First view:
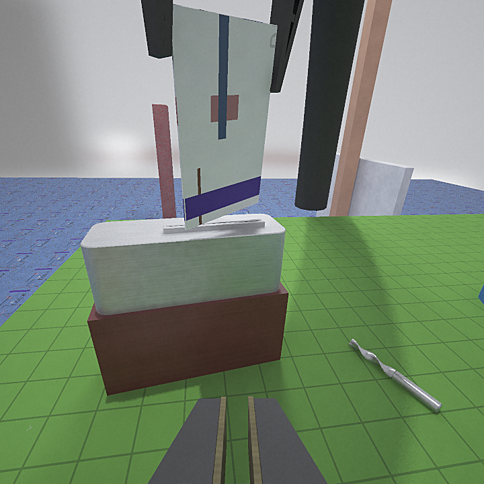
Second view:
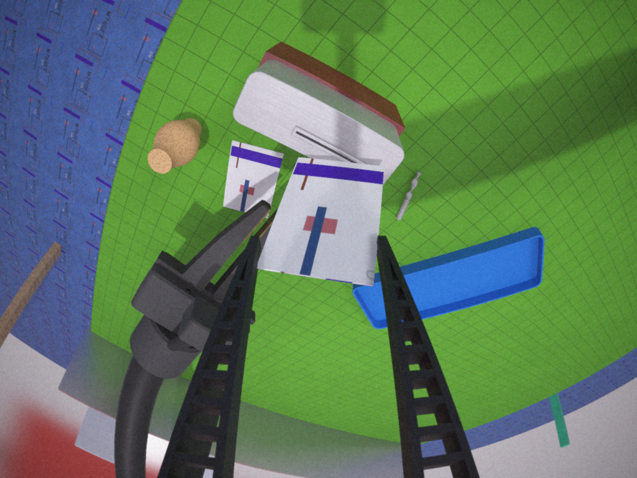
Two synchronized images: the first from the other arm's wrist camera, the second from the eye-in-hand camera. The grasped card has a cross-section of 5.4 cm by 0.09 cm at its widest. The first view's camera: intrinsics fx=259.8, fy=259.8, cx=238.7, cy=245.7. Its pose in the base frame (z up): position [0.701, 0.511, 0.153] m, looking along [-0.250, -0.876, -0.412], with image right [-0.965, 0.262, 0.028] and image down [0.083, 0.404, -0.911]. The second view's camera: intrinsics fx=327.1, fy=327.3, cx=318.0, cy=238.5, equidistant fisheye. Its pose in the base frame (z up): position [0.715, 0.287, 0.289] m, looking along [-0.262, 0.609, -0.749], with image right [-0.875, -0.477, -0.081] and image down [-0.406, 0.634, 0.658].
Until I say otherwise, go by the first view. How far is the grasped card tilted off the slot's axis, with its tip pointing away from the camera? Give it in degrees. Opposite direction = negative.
11.0
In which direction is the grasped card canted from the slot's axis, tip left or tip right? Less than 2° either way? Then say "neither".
neither
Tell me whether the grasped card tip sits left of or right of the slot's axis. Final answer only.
right
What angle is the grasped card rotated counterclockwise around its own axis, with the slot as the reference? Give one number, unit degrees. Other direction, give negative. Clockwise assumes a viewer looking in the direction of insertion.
28.5
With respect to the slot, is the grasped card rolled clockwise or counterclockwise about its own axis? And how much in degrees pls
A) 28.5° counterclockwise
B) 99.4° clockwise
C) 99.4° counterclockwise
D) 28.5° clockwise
A
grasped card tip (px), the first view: (225, 215)
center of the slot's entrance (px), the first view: (215, 222)
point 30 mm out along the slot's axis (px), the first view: (215, 169)
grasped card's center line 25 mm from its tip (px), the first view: (226, 172)
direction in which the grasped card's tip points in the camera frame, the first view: [-0.06, 0.82, 0.58]
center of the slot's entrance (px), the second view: (334, 152)
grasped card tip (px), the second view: (340, 161)
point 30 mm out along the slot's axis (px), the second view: (332, 176)
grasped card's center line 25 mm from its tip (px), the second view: (334, 187)
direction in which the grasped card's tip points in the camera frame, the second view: [0.19, -0.76, 0.63]
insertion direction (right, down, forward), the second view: [0.08, -0.66, 0.75]
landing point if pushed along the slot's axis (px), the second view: (341, 158)
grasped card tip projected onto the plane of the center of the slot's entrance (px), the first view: (225, 223)
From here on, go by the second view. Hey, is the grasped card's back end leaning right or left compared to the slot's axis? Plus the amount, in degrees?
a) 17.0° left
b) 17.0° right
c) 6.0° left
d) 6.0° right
c
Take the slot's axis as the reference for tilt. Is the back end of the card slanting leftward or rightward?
It slants leftward.
